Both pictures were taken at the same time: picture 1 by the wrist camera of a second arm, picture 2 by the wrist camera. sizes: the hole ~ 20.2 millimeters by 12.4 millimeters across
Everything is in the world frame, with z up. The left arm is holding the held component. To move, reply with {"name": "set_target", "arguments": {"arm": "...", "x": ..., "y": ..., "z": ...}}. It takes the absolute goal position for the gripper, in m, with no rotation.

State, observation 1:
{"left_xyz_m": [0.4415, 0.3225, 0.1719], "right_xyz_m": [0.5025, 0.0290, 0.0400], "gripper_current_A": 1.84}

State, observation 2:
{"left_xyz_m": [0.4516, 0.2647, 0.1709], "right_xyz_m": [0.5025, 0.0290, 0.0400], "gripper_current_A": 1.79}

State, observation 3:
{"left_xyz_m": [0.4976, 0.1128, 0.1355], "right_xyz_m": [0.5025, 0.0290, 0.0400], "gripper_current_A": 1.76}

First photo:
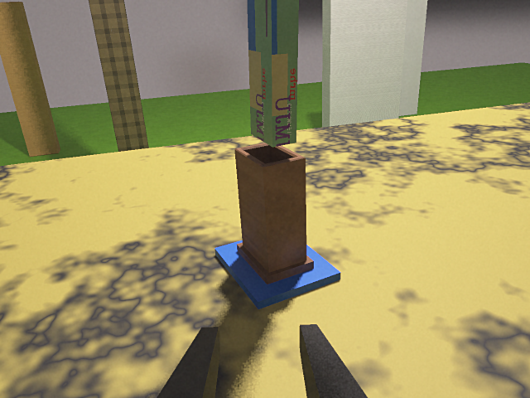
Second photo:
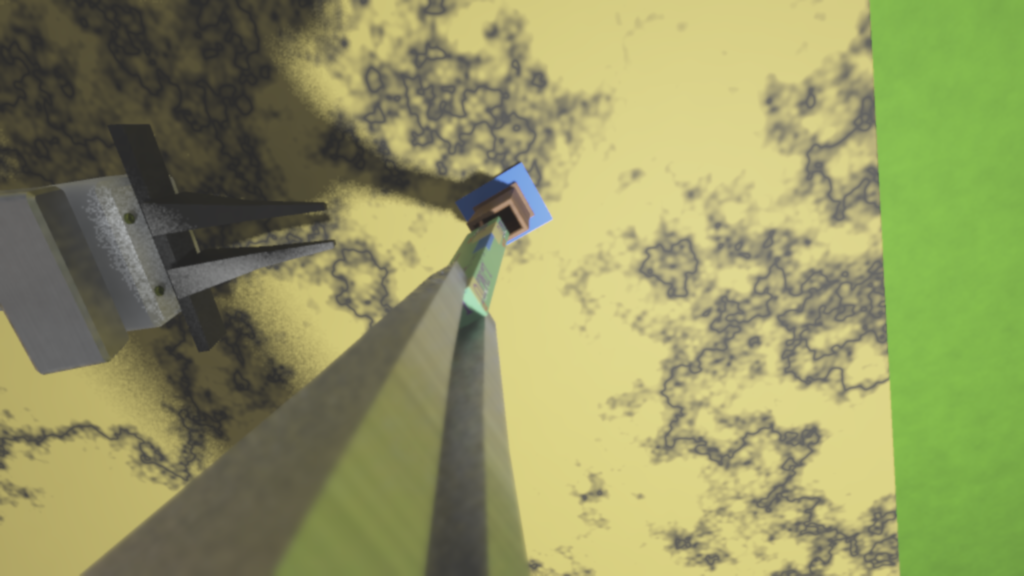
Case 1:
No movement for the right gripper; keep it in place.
{"name": "set_target", "arguments": {"arm": "right", "x": 0.5025, "y": 0.0290, "z": 0.0400}}
